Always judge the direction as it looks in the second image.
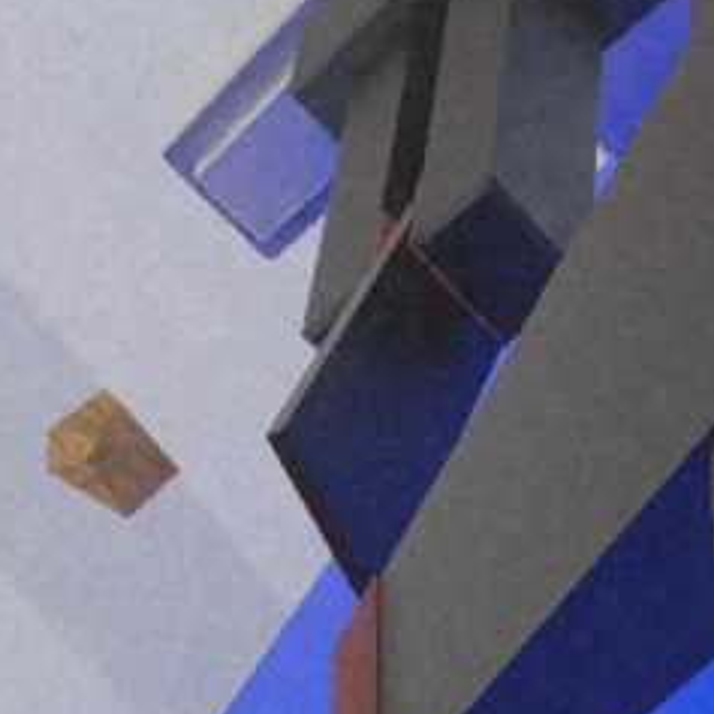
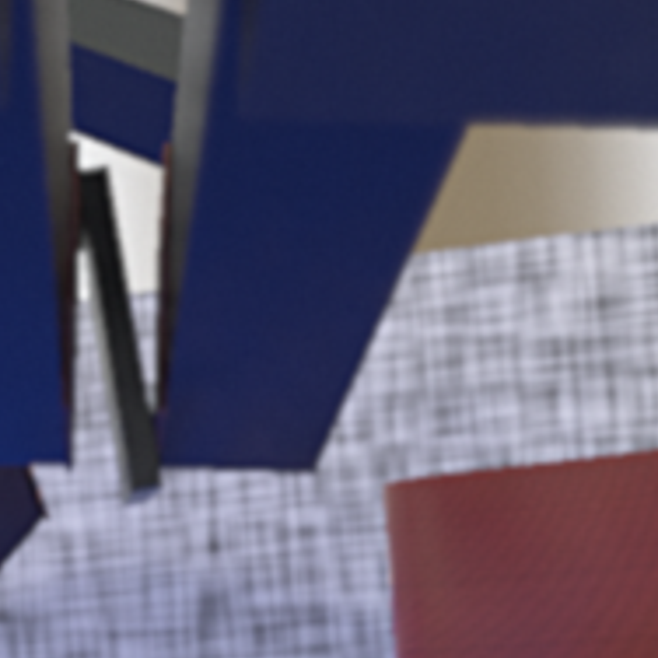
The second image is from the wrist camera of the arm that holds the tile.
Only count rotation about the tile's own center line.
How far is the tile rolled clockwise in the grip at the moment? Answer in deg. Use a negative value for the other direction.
-11.6
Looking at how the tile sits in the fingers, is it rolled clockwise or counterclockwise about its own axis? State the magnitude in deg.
11.6° counterclockwise
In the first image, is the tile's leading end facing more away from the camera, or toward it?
Toward
